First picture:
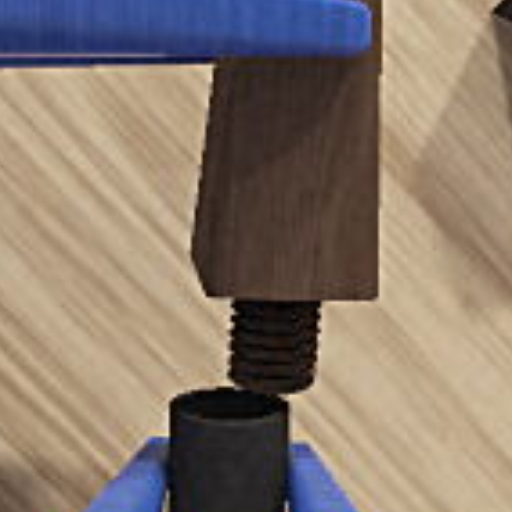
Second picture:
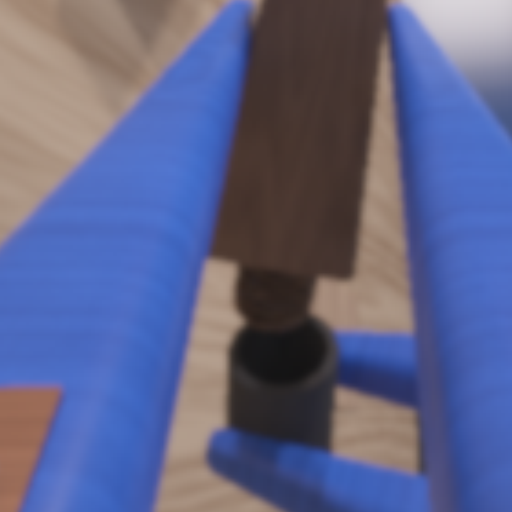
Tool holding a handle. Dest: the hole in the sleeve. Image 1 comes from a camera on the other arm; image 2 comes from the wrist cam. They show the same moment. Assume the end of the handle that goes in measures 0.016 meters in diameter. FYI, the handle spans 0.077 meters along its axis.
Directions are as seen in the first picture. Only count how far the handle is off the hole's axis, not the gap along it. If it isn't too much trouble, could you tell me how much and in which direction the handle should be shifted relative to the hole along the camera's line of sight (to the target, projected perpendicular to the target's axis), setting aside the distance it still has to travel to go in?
4.9 mm toward the camera
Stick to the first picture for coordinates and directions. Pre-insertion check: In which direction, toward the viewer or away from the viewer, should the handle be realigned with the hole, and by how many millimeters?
Toward the viewer, 4.9 mm
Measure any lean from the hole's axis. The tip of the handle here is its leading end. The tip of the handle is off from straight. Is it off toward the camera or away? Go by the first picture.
away
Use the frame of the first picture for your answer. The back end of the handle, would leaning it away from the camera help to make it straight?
Yes
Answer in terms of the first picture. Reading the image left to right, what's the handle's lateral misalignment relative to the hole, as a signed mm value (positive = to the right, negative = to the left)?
+6.9 mm
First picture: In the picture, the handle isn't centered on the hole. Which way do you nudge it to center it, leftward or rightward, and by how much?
Leftward, 6.9 mm
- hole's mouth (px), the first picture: (230, 405)
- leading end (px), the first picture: (271, 378)
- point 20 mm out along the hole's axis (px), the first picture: (234, 291)
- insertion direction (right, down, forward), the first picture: [-0.05, 0.98, 0.20]
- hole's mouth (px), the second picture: (283, 349)
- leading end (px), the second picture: (272, 302)
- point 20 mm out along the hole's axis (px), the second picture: (288, 259)
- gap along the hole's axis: 3.5 mm
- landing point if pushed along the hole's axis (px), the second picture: (271, 317)
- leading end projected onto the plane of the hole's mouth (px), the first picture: (270, 397)
